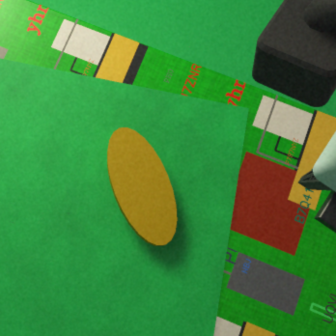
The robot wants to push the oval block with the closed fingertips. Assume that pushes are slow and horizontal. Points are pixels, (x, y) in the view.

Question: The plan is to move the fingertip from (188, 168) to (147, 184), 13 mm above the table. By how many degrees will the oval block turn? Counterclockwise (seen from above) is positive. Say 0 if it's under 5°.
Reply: 0
